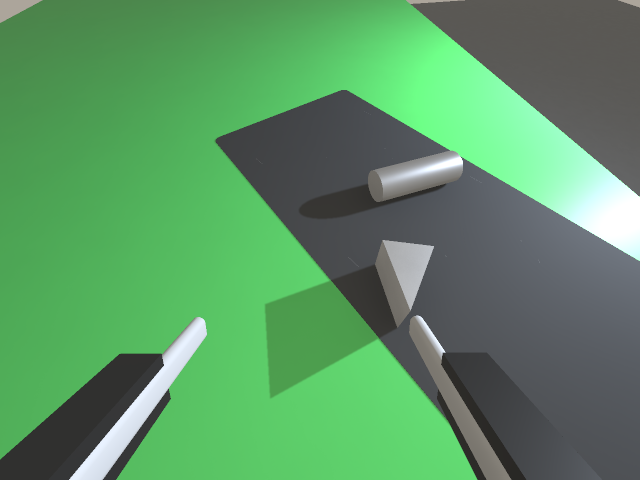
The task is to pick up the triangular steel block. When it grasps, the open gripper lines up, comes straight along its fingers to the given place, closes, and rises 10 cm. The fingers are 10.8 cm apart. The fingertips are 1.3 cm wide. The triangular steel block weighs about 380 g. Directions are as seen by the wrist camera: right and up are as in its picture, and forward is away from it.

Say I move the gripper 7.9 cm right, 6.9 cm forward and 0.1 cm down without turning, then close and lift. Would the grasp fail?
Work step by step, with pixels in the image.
Open fingertips: [342, 298] and [477, 297]
Their height above the table: 1.8 cm
Way in: clear.
The fingers overlap it by 2.8 cm from their tips.
Width at the pads: 1.3 cm
Once gripped, the pads press on it about 20° from head-on.
Weight: about 380 g
Center of mass: [402, 275]
The pads can hold that.
Answer: No.

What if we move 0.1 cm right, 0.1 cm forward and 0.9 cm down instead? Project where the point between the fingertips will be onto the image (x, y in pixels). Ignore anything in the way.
[310, 341]

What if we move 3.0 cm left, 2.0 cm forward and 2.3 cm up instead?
[259, 277]

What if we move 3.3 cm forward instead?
[309, 308]

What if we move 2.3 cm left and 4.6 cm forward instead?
[277, 304]

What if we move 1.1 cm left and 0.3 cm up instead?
[285, 320]

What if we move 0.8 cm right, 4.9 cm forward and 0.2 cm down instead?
[321, 305]

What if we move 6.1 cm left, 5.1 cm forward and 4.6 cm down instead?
[227, 364]

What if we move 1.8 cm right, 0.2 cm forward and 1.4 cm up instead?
[341, 297]
